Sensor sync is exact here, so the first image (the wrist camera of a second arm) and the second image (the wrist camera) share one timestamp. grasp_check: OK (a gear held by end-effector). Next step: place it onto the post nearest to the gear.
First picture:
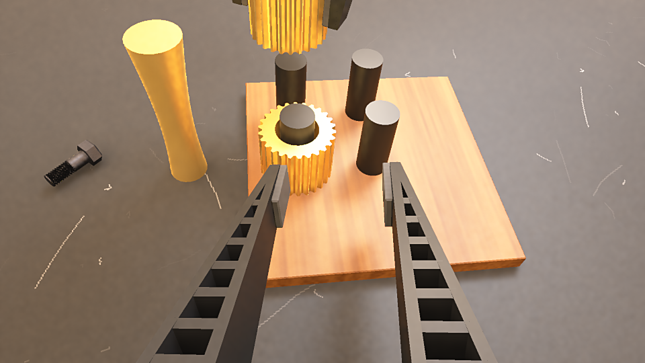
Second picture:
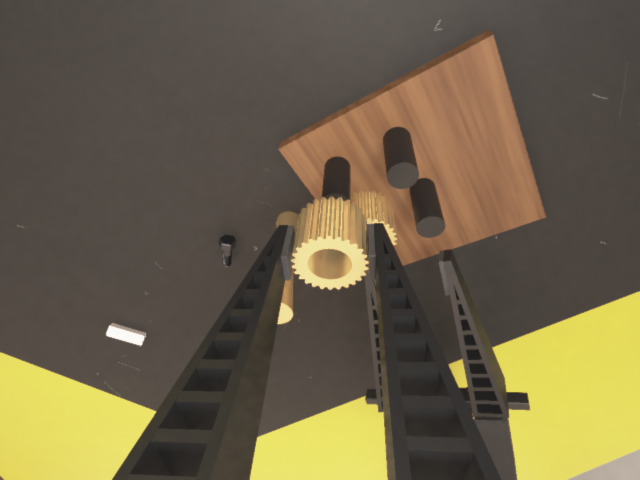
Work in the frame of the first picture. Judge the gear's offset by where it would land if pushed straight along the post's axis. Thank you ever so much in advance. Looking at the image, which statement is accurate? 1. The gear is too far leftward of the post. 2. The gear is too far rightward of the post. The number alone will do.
1
